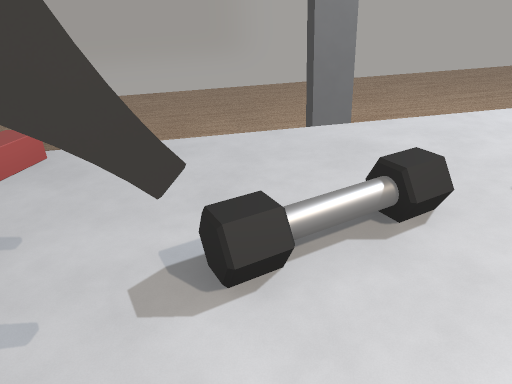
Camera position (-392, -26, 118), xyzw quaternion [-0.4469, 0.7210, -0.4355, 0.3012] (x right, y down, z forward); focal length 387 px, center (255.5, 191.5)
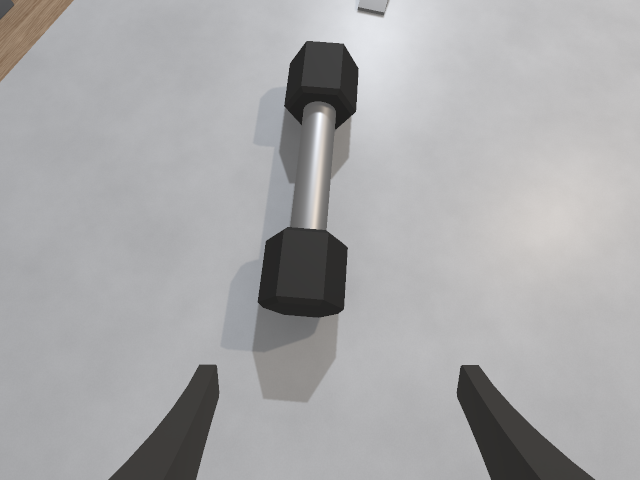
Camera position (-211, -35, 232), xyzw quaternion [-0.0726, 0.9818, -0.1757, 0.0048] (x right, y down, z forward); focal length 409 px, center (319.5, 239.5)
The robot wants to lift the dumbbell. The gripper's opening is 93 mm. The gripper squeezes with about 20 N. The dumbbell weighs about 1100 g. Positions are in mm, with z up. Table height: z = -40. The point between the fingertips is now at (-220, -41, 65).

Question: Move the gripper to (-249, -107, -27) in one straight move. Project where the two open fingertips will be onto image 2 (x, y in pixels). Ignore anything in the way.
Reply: (316, 283) and (458, 283)

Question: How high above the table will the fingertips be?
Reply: 13 mm

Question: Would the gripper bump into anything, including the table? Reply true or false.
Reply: true

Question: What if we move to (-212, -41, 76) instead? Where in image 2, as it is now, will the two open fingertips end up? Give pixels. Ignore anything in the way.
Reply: (189, 374) and (446, 375)

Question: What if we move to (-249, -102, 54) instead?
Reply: (315, 251) and (516, 252)

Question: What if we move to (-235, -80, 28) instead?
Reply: (281, 303) and (466, 304)
